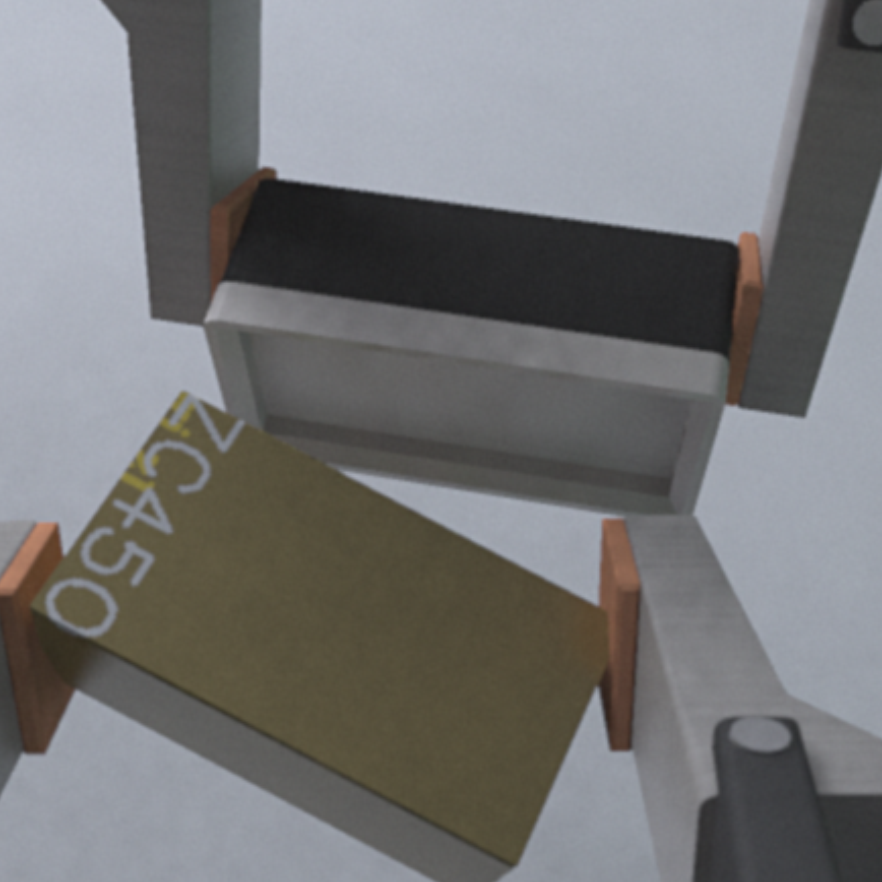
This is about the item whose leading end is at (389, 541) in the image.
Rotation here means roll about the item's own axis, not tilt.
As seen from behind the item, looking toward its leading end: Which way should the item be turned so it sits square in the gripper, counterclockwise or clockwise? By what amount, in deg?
Counterclockwise, 12.2°
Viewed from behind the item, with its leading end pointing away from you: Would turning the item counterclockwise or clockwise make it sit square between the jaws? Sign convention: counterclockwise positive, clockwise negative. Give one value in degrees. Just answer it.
12.2
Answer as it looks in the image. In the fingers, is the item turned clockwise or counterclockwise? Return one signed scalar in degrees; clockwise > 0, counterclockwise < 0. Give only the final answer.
12.2
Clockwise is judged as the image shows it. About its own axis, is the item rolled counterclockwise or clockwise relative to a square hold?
Clockwise
